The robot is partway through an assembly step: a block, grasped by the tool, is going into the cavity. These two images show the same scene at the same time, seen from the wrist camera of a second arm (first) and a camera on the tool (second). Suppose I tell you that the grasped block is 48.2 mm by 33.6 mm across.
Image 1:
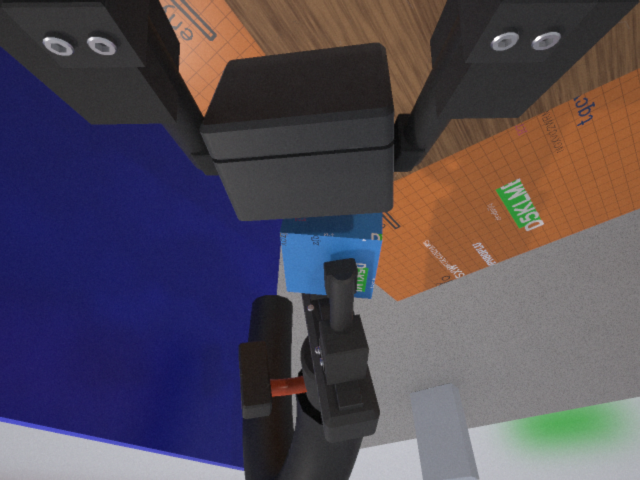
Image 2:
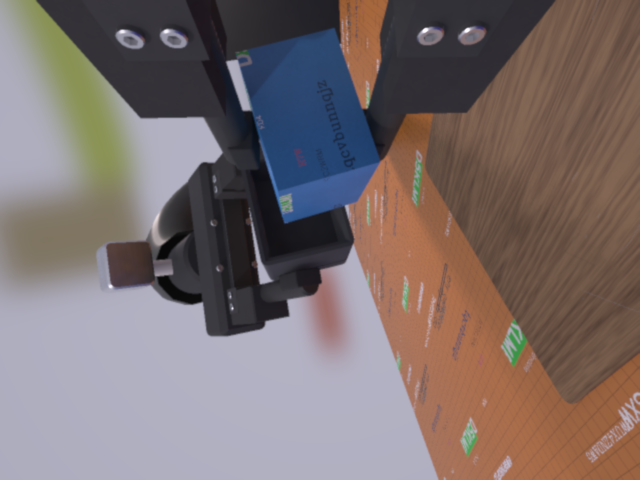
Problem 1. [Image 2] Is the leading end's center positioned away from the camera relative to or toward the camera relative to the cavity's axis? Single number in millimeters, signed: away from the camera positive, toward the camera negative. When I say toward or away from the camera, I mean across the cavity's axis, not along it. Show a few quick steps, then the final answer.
Image 2: leading end at (305, 162), cavity at (295, 198)
Image 1: leading end at (333, 211), cavity at (316, 176)
Let g be the gap along the axis, d the offset away from image 2's camera, and s the offset to the right in image 2
s ≈ 5.8 mm
In image 2 it looks 15.8 mm out along the axis: 0.38 g + 0.92 d - 0.03 s = 15.8
In image 1 it looks 18.4 mm out along the axis: 0.77 g - 0.01 d - 0.64 s = 18.4
Solving: g = 28.8 mm, d = 5.5 mm
So: 5.5

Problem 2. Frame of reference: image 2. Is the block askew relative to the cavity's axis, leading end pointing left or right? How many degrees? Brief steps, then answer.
Leading end at (305, 162)
50 mm back along its center line: (307, 108)
If it were straight, that would be at (303, 89)
The difference has a component of 2.1 px right
At about 3.09 px/mm, that's 2.1 / 3.09 = 0.7 mm
Its back end leans asin(0.7 / 50) = 1° that way, so its leading end points left
So: Left, 1°

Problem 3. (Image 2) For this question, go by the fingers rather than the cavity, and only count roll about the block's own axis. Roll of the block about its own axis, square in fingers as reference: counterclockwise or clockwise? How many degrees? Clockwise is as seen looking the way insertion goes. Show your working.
Across its leading end, its midline runs from (269, 172) to (340, 152)
Square in the fingers, that would run from (267, 162) to (342, 161)
So it's rolled about 16° counterclockwise
So: Counterclockwise, 16°

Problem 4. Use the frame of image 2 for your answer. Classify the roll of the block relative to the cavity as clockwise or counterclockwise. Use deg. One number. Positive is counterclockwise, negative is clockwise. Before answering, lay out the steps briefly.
Across its leading end, its midline runs from (269, 172) to (340, 152)
Matched to the cavity, that would run from (268, 170) to (341, 154)
So it's rolled about 3° counterclockwise
So: 3

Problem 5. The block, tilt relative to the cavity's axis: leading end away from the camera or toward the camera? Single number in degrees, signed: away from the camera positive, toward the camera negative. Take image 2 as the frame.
8

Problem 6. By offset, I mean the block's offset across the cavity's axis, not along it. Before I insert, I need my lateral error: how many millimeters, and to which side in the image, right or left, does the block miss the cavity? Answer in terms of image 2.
5.8 mm, right
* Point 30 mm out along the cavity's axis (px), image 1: (324, 223)
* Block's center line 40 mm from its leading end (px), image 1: (331, 260)
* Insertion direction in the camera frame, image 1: [-0.14, -0.64, -0.76]
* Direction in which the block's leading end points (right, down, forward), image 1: [0.00, -0.65, -0.76]
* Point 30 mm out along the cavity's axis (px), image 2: (292, 172)
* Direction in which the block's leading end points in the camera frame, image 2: [-0.05, 0.15, 0.99]
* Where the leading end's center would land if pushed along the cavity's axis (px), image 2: (305, 188)
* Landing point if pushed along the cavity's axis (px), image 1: (326, 165)
